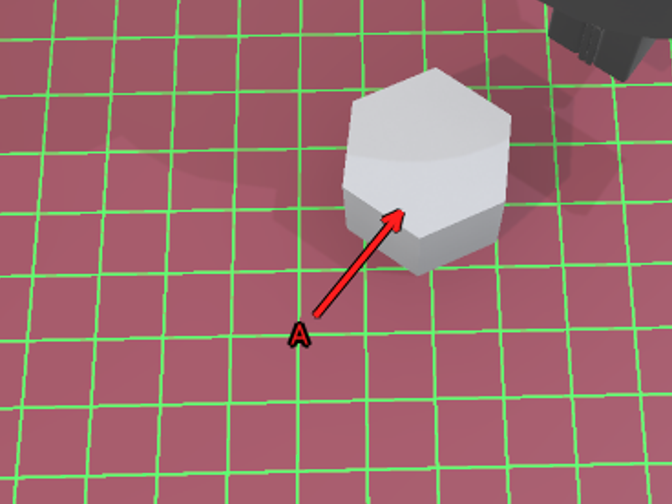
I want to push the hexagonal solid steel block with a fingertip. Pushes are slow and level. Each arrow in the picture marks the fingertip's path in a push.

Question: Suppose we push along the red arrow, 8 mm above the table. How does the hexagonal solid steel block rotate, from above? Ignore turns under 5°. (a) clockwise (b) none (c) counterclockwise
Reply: b
